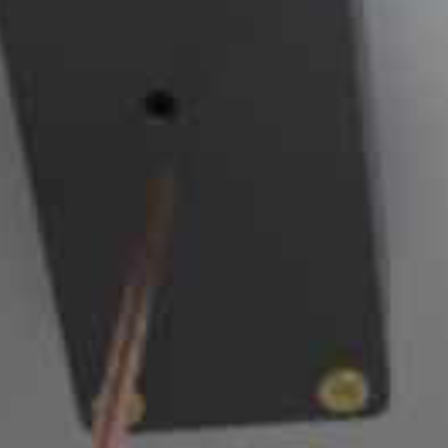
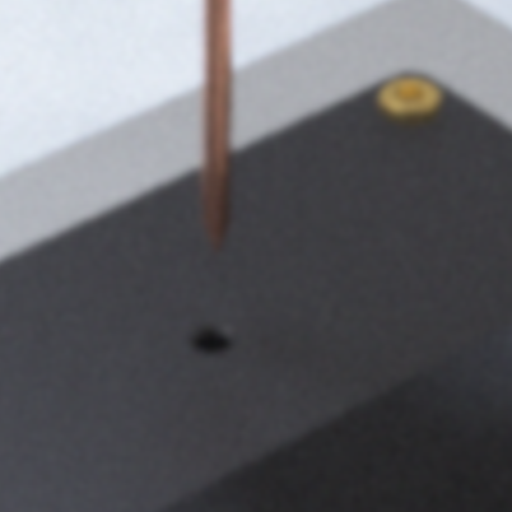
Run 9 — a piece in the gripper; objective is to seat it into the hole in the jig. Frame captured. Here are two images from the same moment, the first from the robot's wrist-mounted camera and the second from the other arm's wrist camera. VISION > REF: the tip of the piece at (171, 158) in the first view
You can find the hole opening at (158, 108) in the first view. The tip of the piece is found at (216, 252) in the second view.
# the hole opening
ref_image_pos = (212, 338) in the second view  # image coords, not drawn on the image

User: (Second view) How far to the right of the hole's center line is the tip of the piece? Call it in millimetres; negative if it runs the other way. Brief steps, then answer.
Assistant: Leading end at (216, 252), hole at (212, 338)
Gap along the axis ≈ 7.7 mm
Pushed straight in, it lands at (216, 319)
Its miss has a component of 4.4 px to the right
Scale that way ≈ 10.84 px/mm
Offset = 4.4 / 10.84 = 0.4 mm
Final answer: +0.4
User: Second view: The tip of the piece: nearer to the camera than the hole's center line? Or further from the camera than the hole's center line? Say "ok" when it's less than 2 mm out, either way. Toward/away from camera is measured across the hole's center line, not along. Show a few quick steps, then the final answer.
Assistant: The second view: leading end at (216, 252), hole at (212, 338)
The first view: leading end at (171, 158), hole at (158, 108)
Let g be the gap along the axis, d the offset away from the second view's camera, and s the offset to the right in the second view
s ≈ 0.4 mm
In the second view it looks 7.8 mm out along the axis: 0.79 g + 0.61 d = 7.8
In the first view it looks 2.6 mm across the axis (right is positive): 0.95 d - 0.32 s = 2.6
Solving: g = 7.7 mm, d = 2.9 mm
Final answer: Further
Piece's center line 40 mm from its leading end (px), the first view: (116, 395)
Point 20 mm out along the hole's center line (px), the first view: (134, 204)
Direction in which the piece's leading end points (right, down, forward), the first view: [-0.01, -0.45, 0.89]
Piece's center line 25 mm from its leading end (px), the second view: (217, 21)
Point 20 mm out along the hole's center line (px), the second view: (212, 159)
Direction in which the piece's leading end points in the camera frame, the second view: [0.00, 0.80, 0.60]
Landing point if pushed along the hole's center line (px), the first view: (179, 124)
